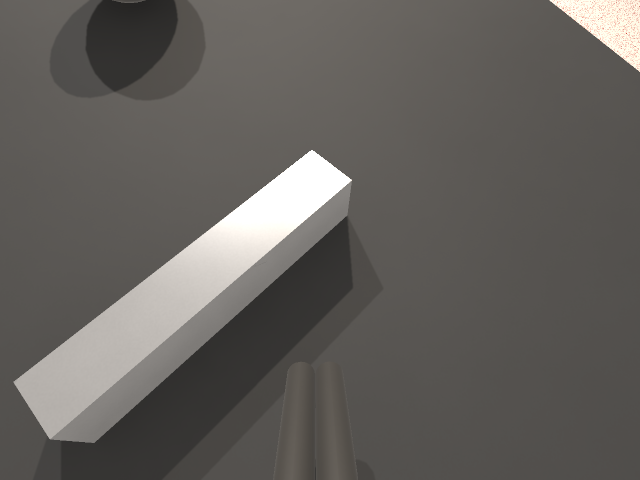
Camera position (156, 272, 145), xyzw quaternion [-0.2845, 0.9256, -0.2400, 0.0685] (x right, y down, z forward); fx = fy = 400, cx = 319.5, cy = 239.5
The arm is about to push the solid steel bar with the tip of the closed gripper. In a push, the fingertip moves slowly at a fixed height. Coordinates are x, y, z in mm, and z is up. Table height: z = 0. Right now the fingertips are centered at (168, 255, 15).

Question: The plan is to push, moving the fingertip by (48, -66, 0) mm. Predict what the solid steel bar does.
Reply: It slides, and turns counterclockwise by about 20° (seen from above).

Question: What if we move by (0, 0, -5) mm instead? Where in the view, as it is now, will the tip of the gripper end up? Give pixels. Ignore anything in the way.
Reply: (315, 385)

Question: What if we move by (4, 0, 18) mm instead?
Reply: (304, 363)
